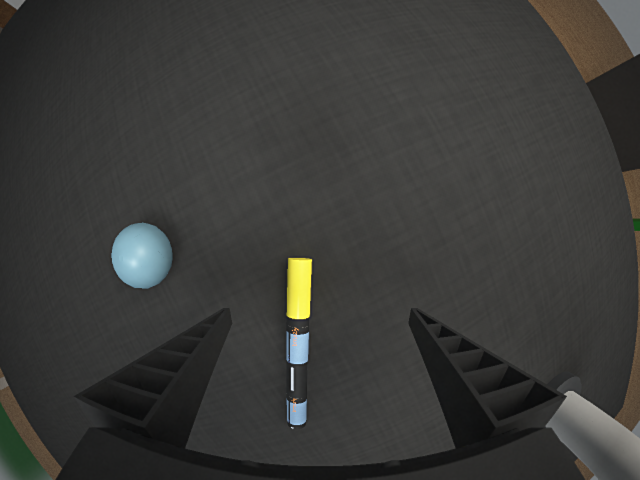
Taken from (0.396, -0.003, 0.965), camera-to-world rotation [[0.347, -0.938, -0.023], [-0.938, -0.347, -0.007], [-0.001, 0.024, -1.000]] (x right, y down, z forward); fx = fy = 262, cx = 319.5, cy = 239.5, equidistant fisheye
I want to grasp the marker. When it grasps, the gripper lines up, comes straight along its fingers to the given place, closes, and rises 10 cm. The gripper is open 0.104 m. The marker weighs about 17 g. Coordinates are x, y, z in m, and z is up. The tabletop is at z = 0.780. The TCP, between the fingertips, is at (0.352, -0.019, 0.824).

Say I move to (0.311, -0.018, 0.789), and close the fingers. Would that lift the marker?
Yes.

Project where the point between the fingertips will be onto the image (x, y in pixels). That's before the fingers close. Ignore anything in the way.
(298, 351)

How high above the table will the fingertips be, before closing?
0.009 m

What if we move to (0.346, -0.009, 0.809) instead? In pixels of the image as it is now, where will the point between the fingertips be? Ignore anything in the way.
(301, 312)
